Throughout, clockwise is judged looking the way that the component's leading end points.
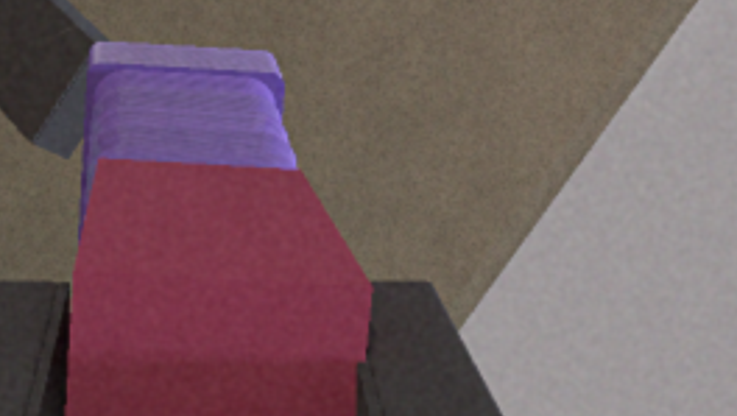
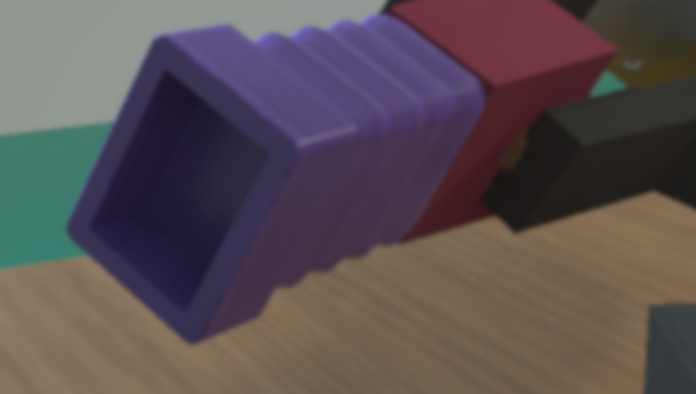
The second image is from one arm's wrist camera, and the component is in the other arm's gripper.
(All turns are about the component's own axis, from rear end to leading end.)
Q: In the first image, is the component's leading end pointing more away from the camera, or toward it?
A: Away

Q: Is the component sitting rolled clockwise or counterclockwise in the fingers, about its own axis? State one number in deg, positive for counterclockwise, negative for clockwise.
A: -4
